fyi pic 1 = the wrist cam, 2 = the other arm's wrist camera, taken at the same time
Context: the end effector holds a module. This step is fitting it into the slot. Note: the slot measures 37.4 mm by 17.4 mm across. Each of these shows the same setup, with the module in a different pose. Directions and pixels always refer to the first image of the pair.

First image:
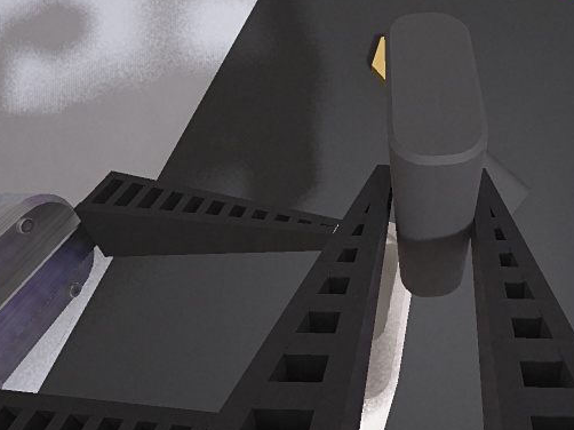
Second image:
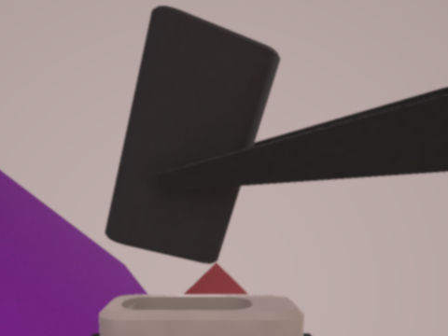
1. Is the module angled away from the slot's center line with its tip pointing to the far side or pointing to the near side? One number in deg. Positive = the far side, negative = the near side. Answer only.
16
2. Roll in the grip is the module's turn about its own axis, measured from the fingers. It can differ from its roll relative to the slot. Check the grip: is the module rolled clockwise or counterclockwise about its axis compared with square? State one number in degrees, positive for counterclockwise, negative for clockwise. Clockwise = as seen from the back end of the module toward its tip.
6
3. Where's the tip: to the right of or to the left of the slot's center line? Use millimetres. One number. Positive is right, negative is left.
14.9
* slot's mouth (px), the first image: [362, 279]
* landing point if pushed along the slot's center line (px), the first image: [419, 265]

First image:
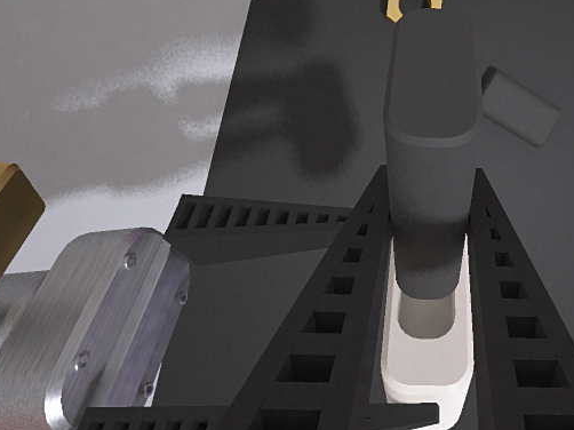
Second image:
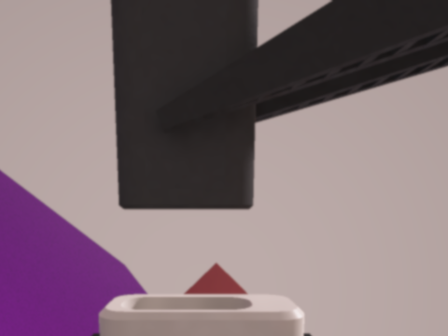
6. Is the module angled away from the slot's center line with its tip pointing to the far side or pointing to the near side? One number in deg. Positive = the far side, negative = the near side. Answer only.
0
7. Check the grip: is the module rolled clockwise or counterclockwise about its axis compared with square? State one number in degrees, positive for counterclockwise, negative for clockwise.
0
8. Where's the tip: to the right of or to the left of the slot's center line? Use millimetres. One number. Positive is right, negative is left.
0.0
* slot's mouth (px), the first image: [427, 277]
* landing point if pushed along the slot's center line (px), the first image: [427, 277]

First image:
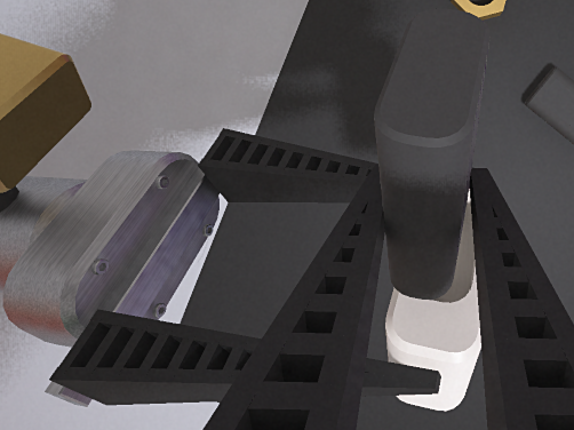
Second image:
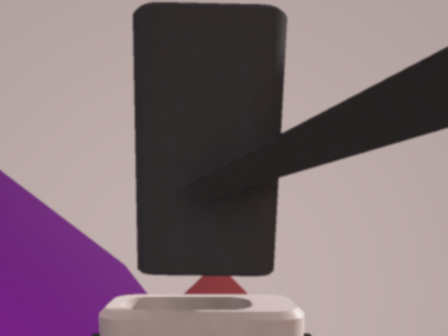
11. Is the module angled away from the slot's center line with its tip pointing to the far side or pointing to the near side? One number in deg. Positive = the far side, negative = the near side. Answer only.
1
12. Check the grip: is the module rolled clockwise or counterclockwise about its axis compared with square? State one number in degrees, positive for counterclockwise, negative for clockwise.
-10
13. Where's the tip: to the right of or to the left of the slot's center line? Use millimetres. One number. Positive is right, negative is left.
-5.4
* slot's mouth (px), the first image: [449, 240]
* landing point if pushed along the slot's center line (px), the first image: [429, 252]

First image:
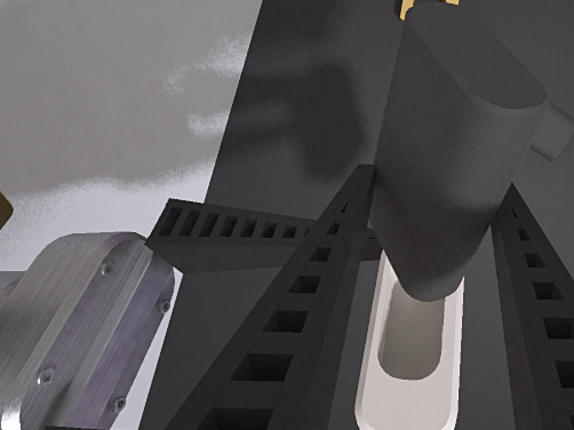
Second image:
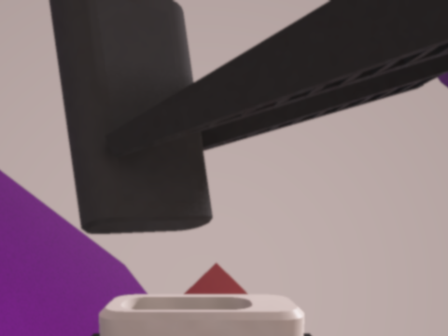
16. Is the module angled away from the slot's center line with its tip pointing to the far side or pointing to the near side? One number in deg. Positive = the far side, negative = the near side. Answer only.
-7
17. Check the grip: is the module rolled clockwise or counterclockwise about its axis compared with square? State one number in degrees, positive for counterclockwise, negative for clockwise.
29
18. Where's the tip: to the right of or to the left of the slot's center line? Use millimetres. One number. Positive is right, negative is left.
-0.9
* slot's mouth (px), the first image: [414, 308]
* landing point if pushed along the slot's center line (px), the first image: [410, 275]

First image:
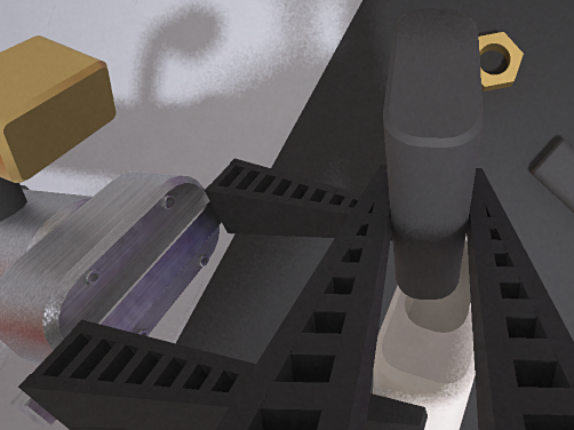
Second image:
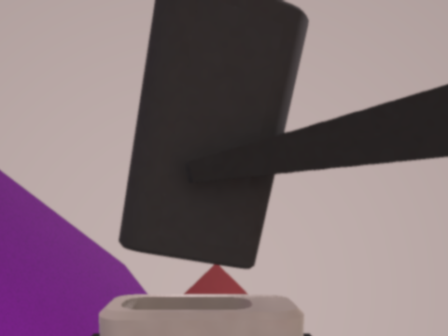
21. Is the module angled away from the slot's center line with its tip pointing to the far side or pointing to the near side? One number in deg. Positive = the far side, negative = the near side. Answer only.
11
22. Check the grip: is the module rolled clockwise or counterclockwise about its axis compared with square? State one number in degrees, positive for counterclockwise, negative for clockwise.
0
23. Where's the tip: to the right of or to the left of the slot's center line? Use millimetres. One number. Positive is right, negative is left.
-6.4
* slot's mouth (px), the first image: [446, 271]
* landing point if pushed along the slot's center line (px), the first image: [425, 266]
